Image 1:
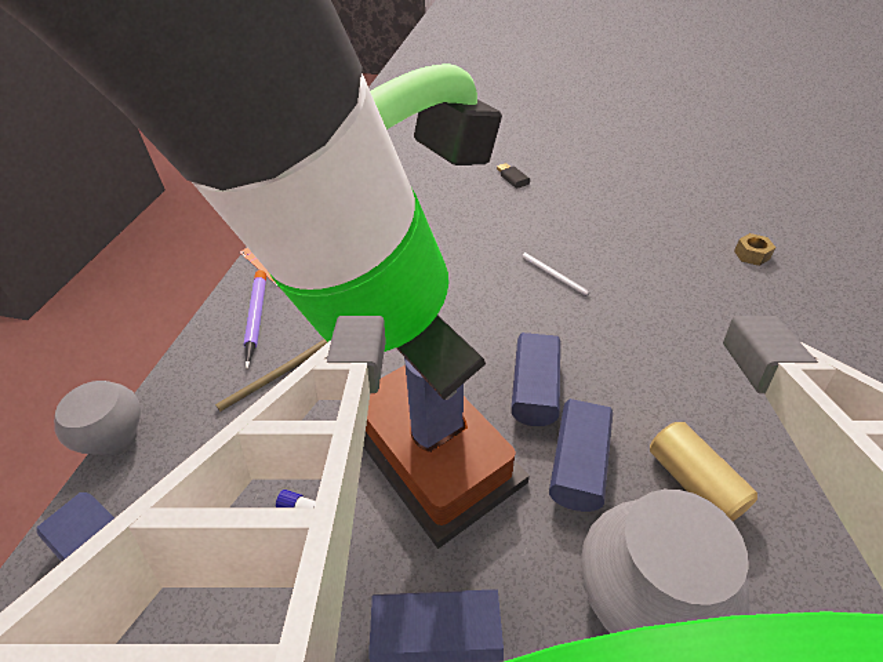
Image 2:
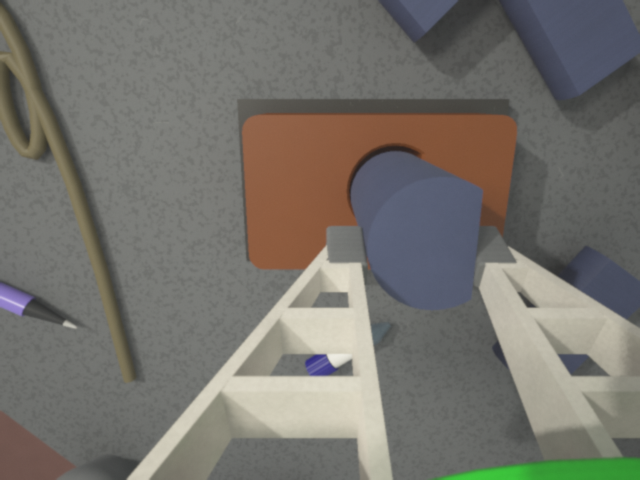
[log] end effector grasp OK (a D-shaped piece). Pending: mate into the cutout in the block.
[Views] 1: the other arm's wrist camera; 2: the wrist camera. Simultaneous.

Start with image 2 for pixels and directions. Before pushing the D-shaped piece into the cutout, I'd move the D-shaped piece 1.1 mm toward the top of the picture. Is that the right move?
Yes. It's already straight, so go ahead.
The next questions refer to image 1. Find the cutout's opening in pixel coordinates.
(438, 428)
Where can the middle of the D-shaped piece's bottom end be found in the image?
(437, 426)
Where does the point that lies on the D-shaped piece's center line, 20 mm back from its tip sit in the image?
(436, 406)
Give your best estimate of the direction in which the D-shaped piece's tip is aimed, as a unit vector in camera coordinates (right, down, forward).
[0.02, 0.71, 0.70]
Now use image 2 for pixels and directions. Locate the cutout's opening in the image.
(393, 190)
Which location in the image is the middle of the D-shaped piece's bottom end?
(393, 194)
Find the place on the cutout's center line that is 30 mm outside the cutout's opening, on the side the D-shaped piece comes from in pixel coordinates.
(409, 210)
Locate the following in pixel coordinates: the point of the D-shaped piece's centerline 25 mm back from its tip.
(406, 209)
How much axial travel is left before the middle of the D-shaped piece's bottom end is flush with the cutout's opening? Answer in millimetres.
1.9 mm
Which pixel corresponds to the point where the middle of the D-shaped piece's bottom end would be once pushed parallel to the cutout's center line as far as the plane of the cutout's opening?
(392, 193)
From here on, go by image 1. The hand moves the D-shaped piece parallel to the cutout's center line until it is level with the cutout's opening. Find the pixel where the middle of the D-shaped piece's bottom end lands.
(437, 428)
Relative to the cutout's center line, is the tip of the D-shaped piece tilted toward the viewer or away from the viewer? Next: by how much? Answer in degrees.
1° toward
